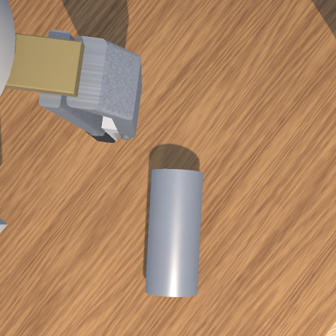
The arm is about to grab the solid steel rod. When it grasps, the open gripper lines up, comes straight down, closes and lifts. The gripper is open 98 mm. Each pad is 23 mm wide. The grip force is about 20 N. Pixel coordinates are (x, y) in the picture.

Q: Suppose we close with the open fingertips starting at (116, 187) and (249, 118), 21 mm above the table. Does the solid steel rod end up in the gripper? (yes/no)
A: no
